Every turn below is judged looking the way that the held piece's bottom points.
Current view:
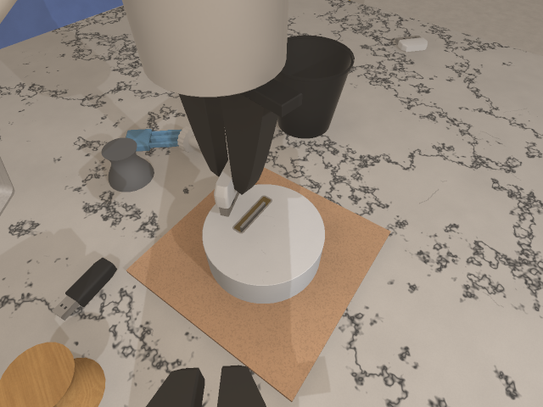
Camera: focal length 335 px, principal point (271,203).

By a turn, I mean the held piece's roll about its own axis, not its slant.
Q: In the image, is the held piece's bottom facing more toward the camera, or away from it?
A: away
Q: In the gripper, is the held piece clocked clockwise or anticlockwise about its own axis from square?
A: anticlockwise
